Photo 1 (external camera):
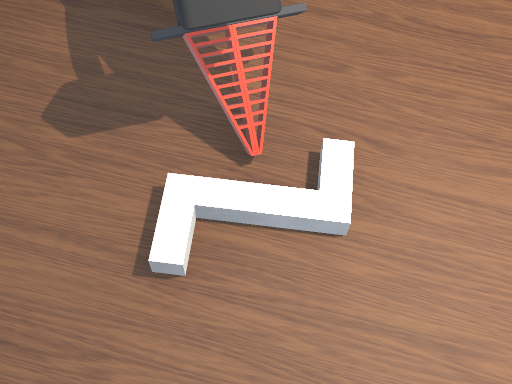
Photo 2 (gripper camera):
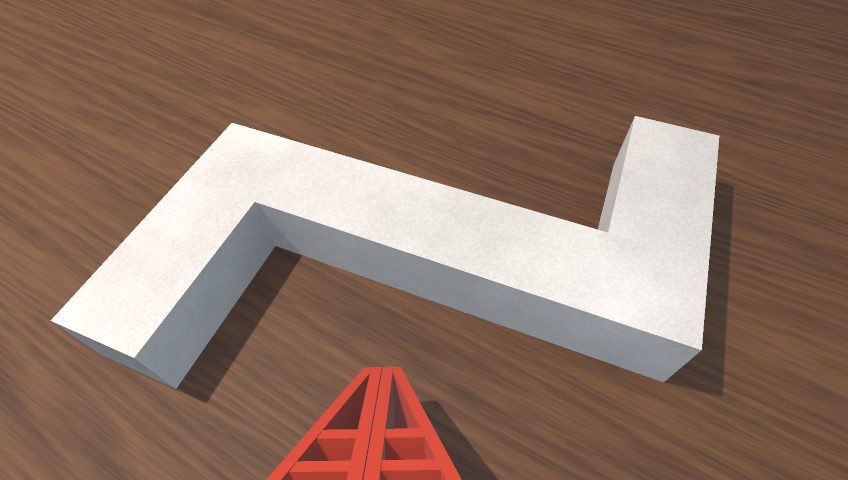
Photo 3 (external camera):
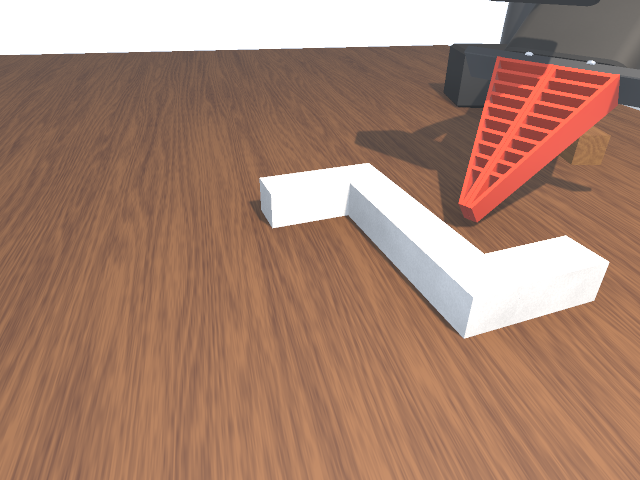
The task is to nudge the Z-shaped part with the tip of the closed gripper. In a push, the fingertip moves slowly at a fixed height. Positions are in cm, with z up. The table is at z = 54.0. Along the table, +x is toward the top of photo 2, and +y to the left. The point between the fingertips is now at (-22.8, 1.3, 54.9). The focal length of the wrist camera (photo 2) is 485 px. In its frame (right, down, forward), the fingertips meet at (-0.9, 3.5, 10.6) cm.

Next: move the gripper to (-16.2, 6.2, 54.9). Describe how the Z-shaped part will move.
It slides, and turns clockwise by about 15° (seen from above).

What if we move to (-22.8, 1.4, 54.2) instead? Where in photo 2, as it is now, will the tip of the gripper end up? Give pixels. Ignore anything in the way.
(384, 408)

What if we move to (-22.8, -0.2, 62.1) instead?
(477, 178)

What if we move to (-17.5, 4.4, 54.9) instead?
(284, 210)
